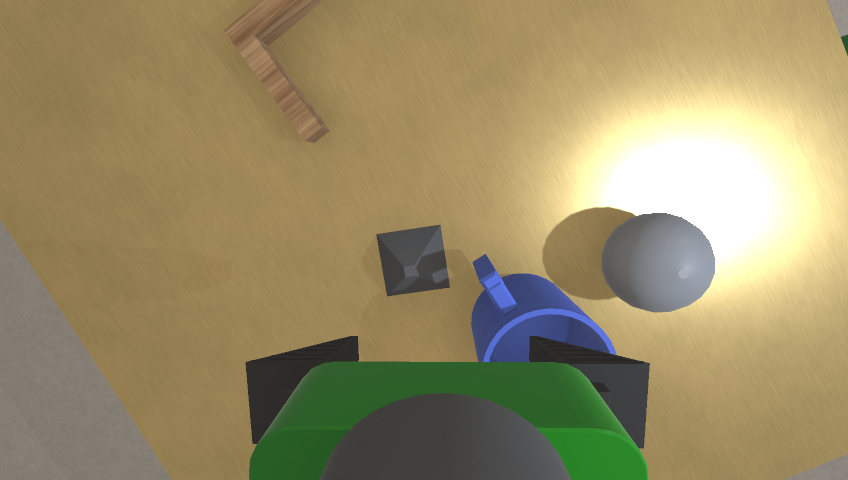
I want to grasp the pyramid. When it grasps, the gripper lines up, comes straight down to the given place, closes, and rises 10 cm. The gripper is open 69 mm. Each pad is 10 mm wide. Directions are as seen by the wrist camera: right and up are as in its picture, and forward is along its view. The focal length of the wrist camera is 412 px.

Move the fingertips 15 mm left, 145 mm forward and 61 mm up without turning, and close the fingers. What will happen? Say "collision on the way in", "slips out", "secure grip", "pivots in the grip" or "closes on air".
closes on air

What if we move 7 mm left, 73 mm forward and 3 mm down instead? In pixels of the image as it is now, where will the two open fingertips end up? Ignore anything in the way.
[366, 319] and [484, 319]

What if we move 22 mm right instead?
[411, 347] and [583, 347]
